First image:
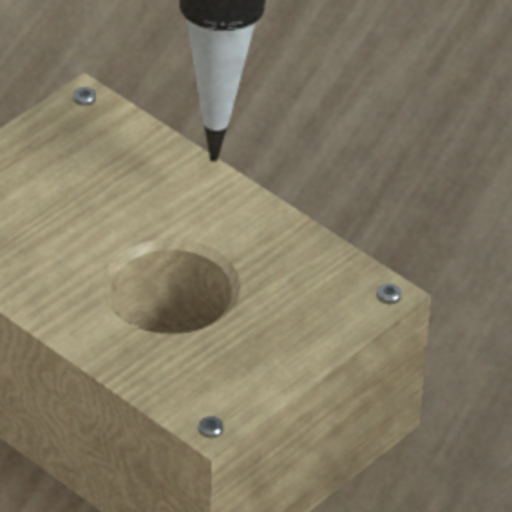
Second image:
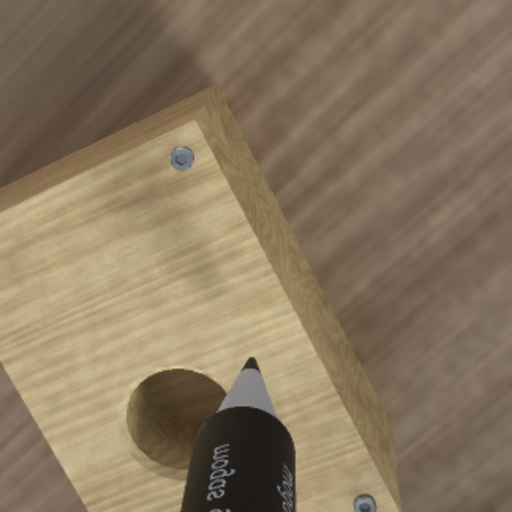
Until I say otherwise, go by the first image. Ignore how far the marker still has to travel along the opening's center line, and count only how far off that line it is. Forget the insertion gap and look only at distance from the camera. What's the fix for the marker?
Move it toward the camera.
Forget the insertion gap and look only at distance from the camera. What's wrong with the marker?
Too far from the camera.
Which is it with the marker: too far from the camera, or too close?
Too far from the camera, 23.5 mm.
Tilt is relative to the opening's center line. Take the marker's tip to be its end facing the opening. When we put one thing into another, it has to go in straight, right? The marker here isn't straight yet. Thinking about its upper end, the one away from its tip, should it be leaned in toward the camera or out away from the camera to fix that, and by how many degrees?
In toward the camera, 3.7 degrees.
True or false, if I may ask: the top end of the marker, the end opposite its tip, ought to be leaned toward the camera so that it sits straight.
True
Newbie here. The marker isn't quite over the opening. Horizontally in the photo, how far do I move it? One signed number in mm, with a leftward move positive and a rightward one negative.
+7.6 mm
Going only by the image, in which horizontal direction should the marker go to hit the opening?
Leftward
